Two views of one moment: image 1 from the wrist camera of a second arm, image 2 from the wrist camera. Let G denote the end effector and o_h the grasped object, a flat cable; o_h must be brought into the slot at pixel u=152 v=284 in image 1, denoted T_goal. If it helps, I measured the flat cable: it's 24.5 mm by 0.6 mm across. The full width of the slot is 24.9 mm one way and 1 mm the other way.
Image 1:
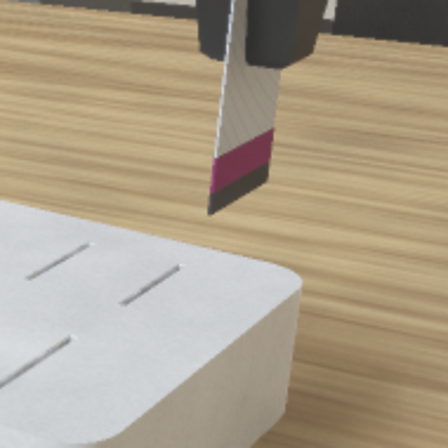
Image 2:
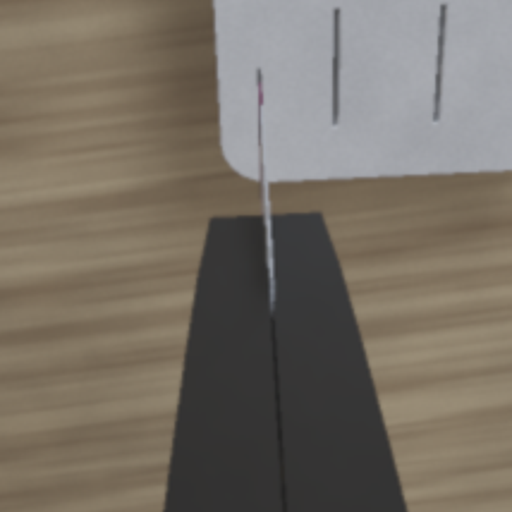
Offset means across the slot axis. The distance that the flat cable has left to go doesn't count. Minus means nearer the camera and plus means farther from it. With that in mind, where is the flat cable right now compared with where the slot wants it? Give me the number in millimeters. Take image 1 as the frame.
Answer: -7 mm
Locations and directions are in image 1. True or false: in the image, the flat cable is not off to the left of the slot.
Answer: True
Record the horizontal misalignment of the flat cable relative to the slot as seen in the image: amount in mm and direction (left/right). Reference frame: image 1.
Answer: 13 mm right
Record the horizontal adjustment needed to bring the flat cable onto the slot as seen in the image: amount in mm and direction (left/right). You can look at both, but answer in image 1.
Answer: 13 mm left
